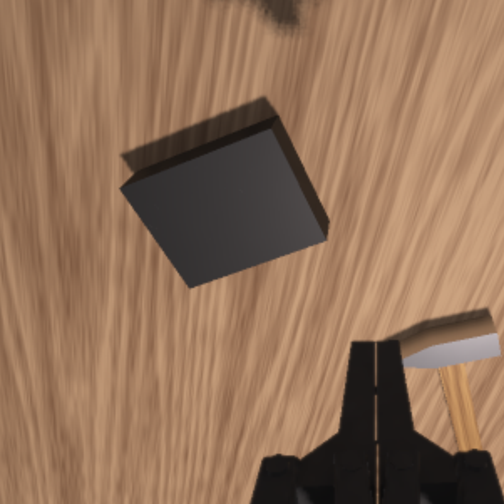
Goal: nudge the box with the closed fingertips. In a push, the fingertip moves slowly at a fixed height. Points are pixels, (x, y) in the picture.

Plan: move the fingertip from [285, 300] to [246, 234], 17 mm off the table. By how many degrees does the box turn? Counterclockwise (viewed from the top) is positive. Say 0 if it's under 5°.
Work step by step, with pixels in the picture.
In the picture, it goes mostly up.
The center of mass is at [231, 205].
The push's line passes through the center of mass.
Pushing up, through the center of mass, slides it with almost no turn.
Answer: 0
